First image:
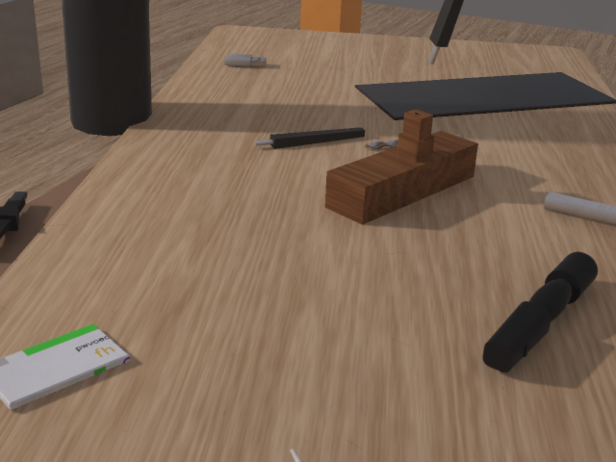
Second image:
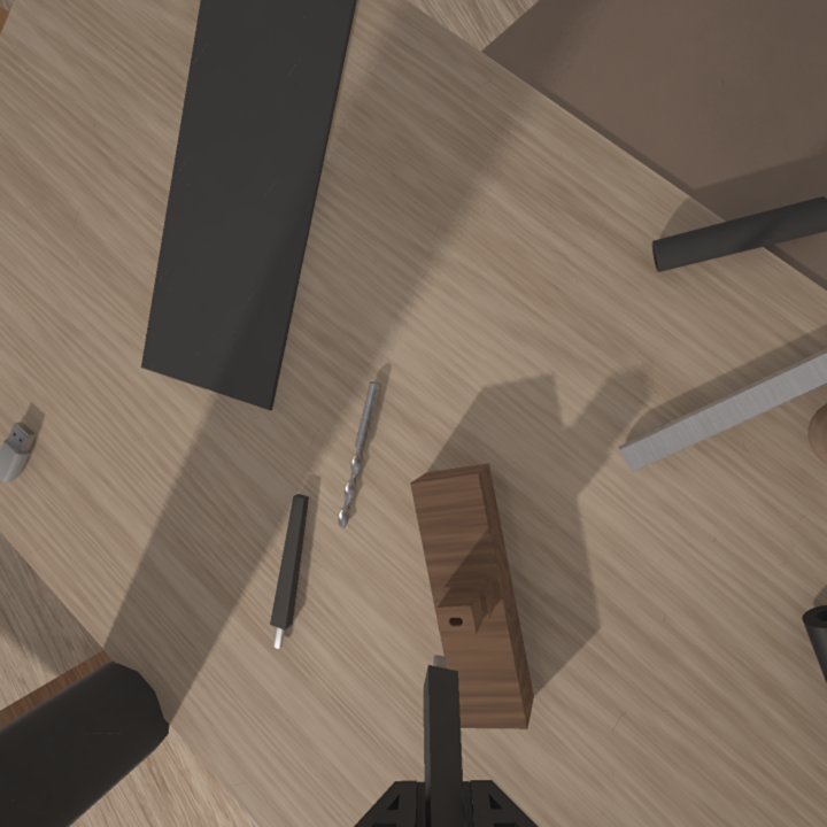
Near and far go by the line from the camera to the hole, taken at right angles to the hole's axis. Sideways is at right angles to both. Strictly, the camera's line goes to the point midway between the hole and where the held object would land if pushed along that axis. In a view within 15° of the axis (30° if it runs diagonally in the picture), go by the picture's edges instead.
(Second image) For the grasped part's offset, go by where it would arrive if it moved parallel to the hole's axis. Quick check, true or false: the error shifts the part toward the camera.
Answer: True
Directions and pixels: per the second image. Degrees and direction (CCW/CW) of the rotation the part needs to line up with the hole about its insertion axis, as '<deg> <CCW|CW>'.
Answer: 23 CCW
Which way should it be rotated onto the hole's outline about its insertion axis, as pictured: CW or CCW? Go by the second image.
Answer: CCW
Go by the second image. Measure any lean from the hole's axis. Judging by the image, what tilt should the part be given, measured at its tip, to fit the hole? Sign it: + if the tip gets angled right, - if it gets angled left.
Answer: 13°
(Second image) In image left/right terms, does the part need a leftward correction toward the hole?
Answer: Yes
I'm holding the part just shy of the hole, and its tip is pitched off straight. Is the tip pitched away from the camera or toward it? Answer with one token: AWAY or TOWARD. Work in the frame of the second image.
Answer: AWAY
